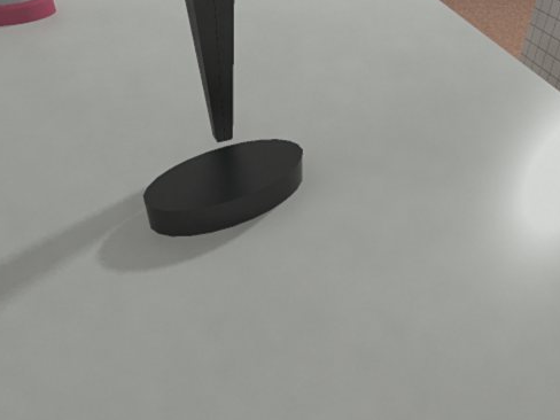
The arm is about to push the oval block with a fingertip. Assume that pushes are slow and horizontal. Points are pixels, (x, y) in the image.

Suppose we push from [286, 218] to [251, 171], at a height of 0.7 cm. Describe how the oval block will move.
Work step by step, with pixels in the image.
In the image, it goes mostly up.
The center of mass is at [228, 183].
The push's line passes right of the center of mass.
Pushing up, right of the center of mass, turns it counterclockwise.
Answer: It slides, and turns counterclockwise by about 30° (seen from above).
